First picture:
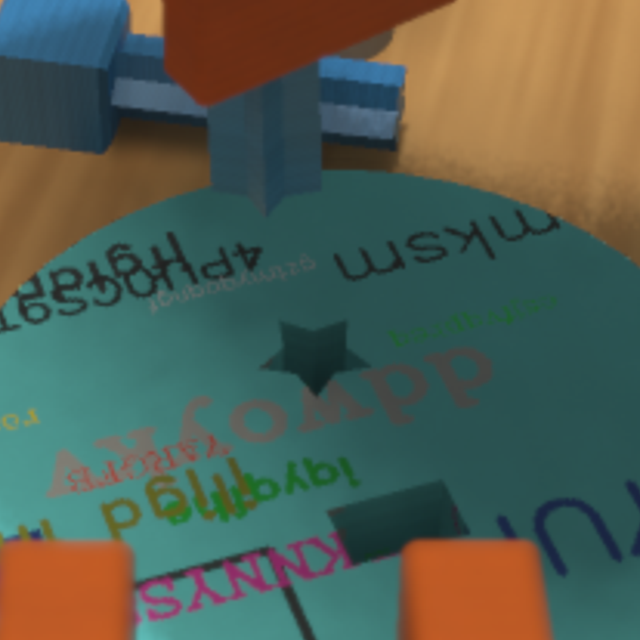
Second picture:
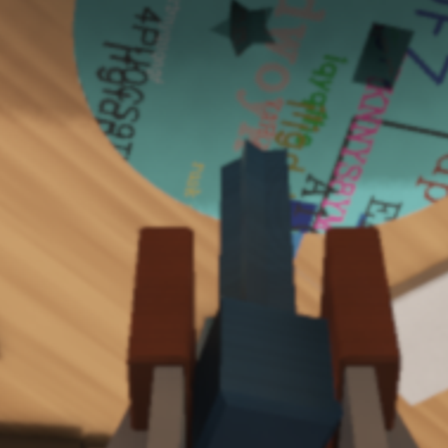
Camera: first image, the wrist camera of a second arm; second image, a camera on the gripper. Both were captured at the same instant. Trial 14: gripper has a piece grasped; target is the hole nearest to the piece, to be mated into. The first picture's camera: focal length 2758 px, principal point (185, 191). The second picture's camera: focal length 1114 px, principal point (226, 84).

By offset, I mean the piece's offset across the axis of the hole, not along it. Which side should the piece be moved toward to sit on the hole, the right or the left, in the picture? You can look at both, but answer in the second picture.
left

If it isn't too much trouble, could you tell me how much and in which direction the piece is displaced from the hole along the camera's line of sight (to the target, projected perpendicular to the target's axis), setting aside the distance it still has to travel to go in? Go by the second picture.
7 mm away from the camera
